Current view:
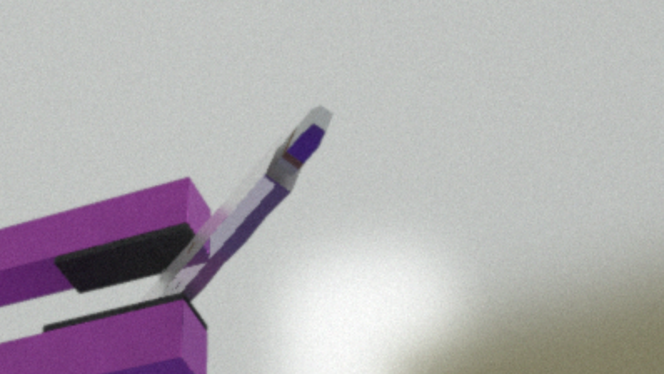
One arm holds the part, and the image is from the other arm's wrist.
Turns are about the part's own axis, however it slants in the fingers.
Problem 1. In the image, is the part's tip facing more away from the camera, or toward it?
Toward
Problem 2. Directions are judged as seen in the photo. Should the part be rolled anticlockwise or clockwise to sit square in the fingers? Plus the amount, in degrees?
20° anticlockwise
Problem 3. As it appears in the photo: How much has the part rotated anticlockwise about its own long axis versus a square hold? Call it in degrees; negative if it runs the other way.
-20
